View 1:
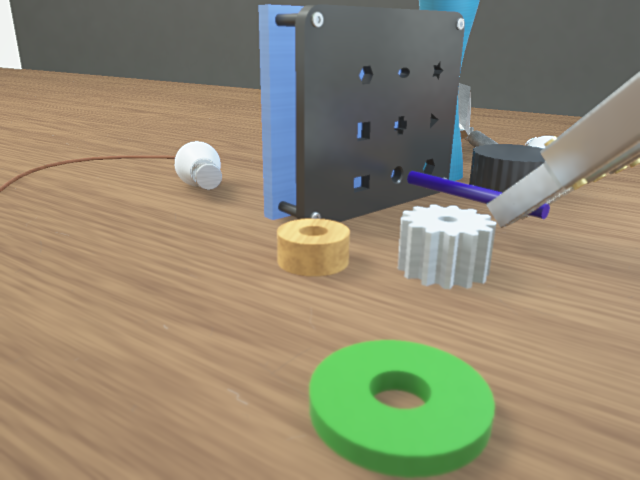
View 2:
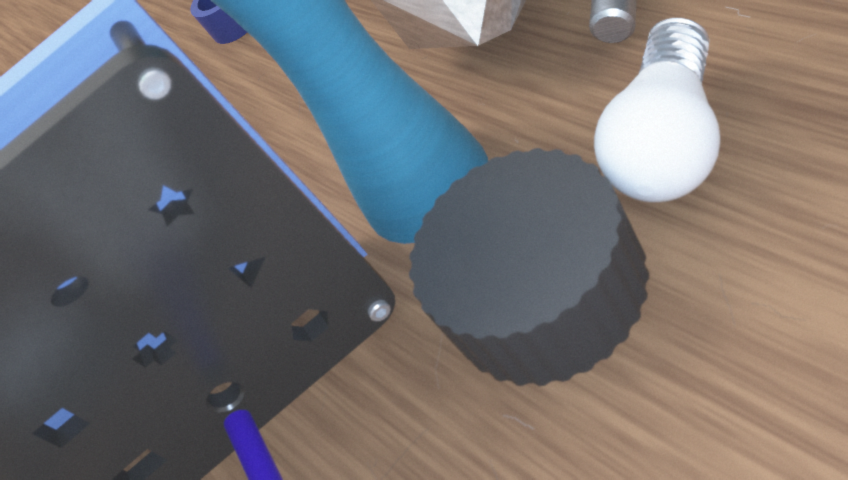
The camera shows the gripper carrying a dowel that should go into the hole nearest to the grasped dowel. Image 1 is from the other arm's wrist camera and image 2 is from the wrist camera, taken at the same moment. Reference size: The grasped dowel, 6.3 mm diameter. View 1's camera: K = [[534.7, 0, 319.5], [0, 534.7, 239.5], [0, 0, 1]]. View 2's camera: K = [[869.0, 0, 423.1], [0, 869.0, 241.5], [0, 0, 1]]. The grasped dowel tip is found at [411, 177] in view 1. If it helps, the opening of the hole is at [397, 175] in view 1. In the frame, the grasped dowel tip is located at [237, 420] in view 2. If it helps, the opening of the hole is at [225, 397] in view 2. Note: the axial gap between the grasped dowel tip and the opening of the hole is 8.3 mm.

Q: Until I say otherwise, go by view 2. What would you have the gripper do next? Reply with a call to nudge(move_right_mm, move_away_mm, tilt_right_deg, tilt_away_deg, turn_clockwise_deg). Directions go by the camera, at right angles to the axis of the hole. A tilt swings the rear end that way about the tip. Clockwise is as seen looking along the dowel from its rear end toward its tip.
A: nudge(-0.3, 0.5, 0, 0, 0)
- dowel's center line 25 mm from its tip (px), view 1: [455, 188]
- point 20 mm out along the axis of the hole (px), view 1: [430, 183]
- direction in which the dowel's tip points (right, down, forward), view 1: [-0.67, -0.28, 0.69]
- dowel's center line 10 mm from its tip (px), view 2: [253, 453]
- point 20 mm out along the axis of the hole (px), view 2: [255, 460]
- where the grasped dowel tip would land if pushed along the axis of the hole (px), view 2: [225, 395]
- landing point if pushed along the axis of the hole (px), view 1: [398, 174]
